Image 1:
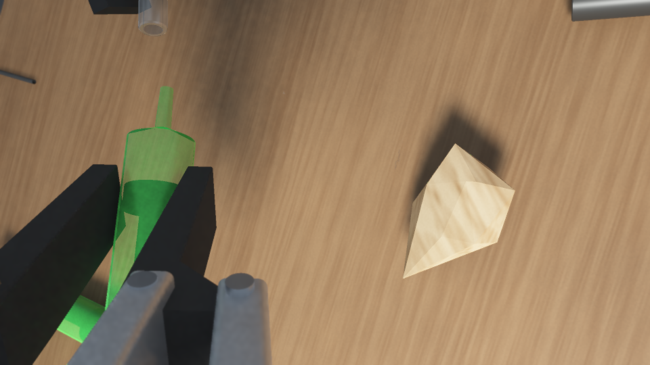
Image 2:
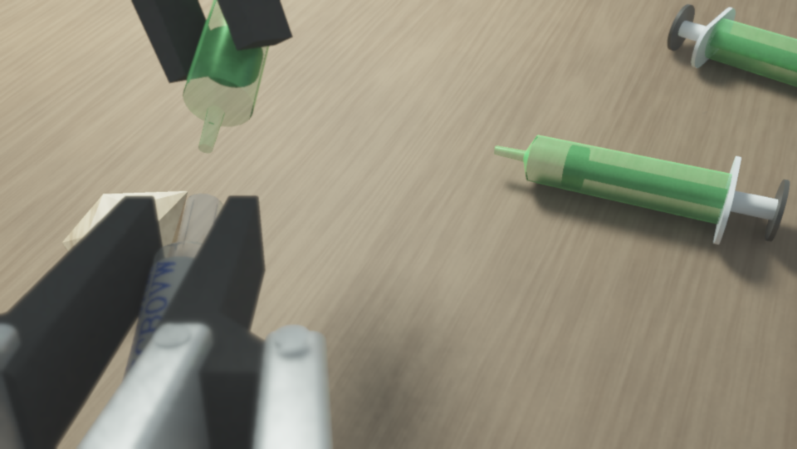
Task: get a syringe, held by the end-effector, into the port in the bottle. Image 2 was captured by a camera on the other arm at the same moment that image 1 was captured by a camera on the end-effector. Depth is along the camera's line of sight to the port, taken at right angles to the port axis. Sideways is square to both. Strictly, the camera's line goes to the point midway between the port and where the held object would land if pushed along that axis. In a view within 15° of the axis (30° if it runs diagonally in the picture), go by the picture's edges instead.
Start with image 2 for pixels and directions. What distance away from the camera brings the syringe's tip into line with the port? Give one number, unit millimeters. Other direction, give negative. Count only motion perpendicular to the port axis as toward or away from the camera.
-2.9
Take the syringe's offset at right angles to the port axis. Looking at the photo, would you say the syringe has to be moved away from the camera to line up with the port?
No
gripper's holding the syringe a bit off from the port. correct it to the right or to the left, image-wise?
to the right
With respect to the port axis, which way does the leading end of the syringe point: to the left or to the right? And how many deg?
2 degrees left
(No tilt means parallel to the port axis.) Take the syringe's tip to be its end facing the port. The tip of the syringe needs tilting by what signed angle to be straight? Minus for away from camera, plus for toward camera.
+5°
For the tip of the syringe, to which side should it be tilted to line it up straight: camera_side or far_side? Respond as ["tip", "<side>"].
["tip", "camera_side"]
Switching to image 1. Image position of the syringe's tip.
(167, 88)
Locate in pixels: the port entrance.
(153, 29)
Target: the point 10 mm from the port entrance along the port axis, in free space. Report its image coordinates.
(152, 62)
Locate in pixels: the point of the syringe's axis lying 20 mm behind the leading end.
(159, 160)
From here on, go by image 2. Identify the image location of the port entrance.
(205, 203)
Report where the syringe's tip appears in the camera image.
(205, 148)
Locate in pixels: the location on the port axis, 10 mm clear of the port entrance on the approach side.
(212, 168)
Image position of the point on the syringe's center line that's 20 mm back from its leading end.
(223, 86)
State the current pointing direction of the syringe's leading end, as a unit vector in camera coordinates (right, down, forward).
[-0.07, 0.83, -0.55]
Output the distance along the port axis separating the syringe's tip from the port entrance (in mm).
17.9
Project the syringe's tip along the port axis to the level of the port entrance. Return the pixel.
(191, 209)
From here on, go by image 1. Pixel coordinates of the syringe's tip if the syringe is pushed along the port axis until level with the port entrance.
(167, 28)
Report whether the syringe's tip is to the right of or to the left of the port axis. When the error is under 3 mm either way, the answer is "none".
right
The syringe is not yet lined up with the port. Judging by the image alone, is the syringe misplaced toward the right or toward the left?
Toward the right
